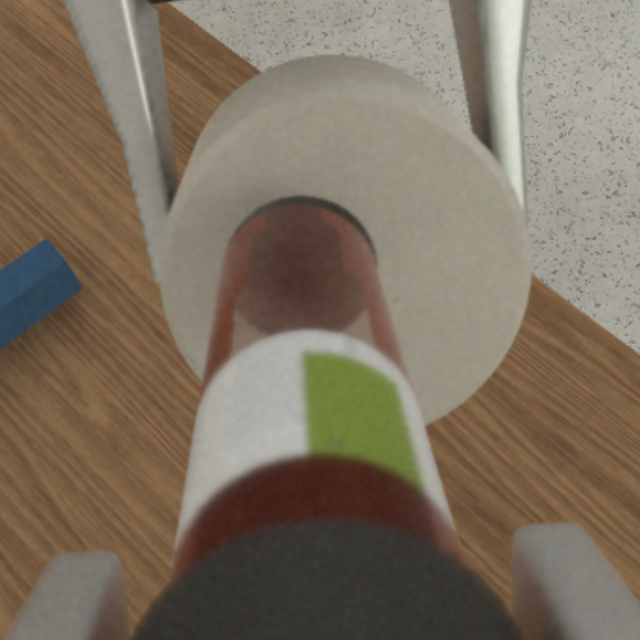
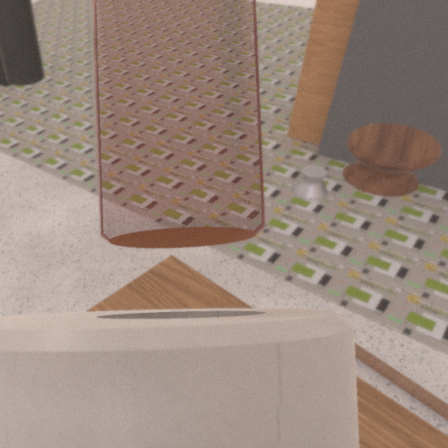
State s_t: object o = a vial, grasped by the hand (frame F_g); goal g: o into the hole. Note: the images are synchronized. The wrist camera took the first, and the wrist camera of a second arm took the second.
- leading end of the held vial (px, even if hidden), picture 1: [298, 277]
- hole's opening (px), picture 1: [300, 270]
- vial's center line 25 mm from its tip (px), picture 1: [302, 343]
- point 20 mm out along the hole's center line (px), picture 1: [303, 315]
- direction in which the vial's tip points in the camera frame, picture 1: [-0.03, -0.20, 0.98]
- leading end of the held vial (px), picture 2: [181, 239]
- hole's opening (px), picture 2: [179, 314]
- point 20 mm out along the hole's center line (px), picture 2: [175, 185]
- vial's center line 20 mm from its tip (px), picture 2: [176, 106]
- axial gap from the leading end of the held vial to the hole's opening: 11.2 mm
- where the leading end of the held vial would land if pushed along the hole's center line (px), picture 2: [183, 314]
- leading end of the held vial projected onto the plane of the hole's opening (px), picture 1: [297, 254]
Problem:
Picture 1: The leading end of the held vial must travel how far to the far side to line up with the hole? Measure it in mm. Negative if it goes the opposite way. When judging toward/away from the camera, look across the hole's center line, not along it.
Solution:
+2.7
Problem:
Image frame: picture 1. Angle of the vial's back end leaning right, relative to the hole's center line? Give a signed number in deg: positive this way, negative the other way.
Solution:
0
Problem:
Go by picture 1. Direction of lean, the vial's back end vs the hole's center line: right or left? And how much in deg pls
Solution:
0 degrees
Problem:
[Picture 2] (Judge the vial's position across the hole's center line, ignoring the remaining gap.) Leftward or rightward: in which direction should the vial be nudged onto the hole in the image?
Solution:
Leftward
